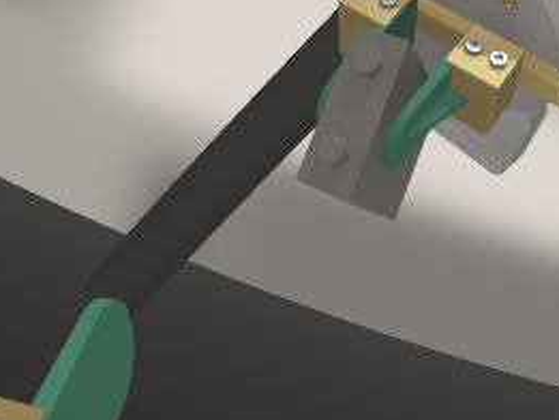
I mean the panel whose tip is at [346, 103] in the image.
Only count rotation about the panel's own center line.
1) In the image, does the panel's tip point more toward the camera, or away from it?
toward

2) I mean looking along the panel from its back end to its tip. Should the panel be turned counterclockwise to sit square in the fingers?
yes

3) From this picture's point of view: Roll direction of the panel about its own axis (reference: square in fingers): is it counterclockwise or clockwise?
counterclockwise
